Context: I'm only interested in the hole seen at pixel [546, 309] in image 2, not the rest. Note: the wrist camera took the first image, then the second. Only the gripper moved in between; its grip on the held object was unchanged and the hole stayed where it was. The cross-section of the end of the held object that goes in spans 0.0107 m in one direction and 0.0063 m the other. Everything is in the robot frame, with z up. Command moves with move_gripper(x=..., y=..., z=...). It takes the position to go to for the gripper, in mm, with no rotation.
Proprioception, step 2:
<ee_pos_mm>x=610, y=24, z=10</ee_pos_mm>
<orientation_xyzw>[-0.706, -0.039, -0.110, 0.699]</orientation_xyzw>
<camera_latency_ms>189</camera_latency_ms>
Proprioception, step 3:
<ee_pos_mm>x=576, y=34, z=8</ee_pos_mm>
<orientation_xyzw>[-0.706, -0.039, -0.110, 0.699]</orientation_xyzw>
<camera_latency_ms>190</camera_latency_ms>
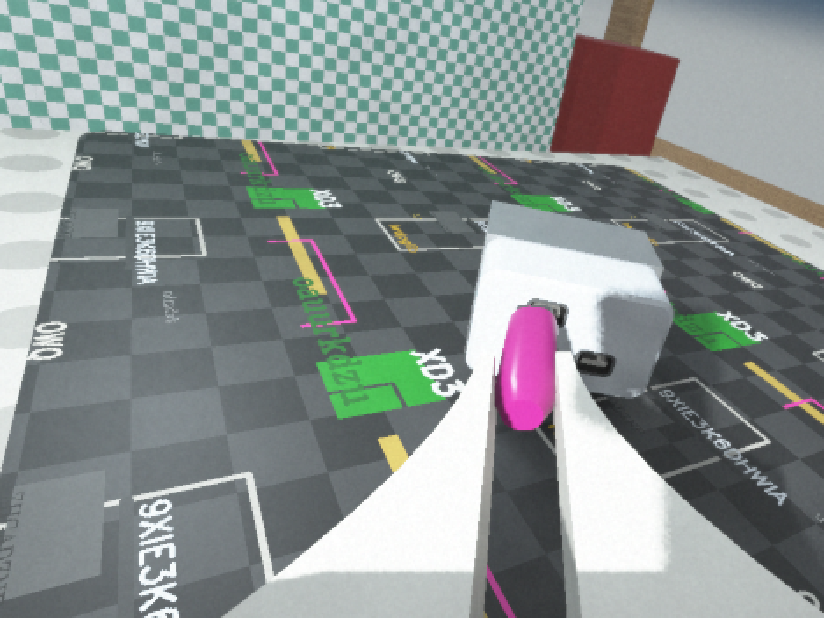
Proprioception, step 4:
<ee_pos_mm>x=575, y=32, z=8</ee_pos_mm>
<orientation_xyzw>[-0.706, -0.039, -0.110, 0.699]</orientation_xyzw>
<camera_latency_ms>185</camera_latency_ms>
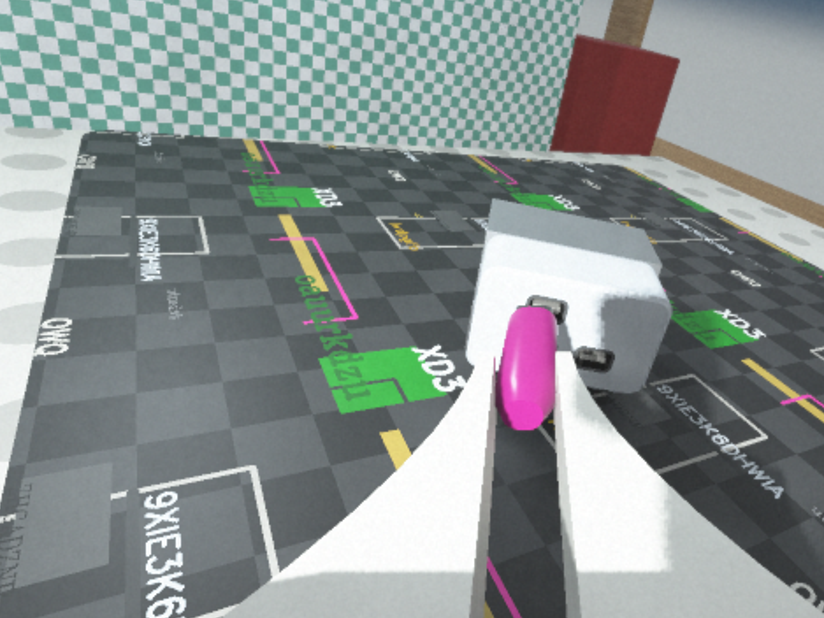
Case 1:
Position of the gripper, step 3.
x=576, y=34, z=8

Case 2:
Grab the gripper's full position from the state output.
x=575, y=32, z=8
